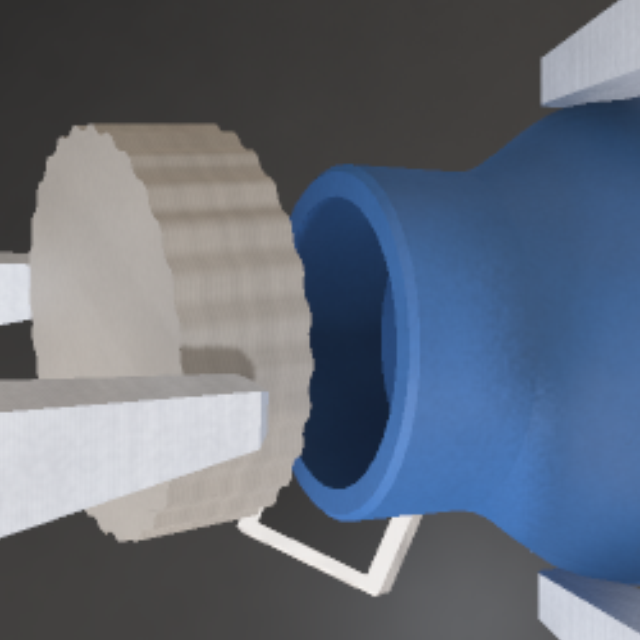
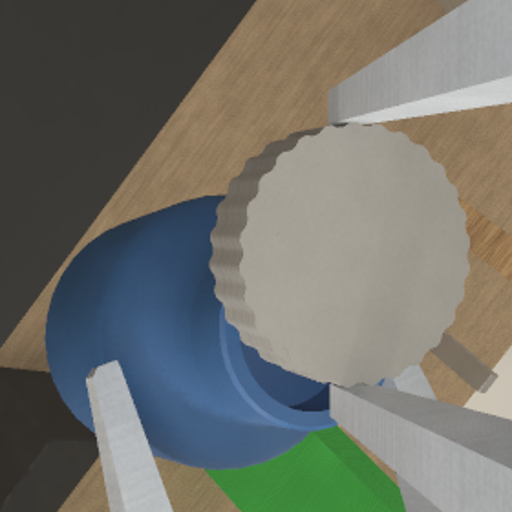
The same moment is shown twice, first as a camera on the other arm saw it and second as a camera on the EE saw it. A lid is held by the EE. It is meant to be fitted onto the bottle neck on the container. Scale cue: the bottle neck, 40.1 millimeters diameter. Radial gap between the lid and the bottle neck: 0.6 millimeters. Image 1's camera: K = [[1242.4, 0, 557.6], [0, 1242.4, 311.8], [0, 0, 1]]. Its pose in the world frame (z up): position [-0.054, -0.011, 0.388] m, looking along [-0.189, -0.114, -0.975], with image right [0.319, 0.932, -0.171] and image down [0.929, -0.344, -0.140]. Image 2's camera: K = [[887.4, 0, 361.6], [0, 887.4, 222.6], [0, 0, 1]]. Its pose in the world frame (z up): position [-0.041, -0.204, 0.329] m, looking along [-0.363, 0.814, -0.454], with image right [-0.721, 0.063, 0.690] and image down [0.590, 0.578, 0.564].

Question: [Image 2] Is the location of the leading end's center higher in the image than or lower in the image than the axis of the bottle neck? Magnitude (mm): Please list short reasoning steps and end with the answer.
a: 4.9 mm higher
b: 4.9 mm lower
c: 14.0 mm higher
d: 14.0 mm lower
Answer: Leading end at (326, 251), bottle neck at (315, 326)
Gap along the axis ≈ 8.5 mm
Pushed straight on, it lands at (304, 255)
Its miss has a component of 71.5 px up in the image
Scale that way ≈ 5.11 px/mm
Offset = 71.5 / 5.11 = 14.0 mm
Final answer: c
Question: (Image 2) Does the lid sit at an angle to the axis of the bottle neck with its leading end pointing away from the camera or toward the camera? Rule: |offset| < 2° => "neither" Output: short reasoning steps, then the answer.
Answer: Leading end at (326, 251)
10 mm back along its center line: (352, 253)
If it were straight, that would be at (355, 246)
The difference has a component of 3.3 px toward the camera
At about 4.7 px/mm, that's 3.3 / 4.7 = 0.7 mm
Its rear end leans asin(0.7 / 10) = 4° that way, so its leading end points away from the camera
Final answer: Away
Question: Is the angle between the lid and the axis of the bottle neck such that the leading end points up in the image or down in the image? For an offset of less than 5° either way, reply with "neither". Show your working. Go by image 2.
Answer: Leading end at (326, 251)
10 mm back along its center line: (352, 253)
If it were straight, that would be at (355, 246)
The difference has a component of 6.6 px down in the image
At about 5.59 px/mm, that's 6.6 / 5.59 = 1.2 mm
Its rear end leans asin(1.2 / 10) = 7° that way, so its leading end points up in the image
Final answer: Up
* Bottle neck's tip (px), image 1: (330, 342)
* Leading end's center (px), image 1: (216, 322)
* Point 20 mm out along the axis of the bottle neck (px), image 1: (151, 345)
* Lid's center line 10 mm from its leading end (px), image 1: (132, 331)
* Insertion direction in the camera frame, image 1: [0.83, 0.00, 0.56]
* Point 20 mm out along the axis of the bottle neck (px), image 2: (372, 324)
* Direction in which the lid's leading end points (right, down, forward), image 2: [-0.49, -0.01, 0.87]
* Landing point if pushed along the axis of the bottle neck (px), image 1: (284, 321)
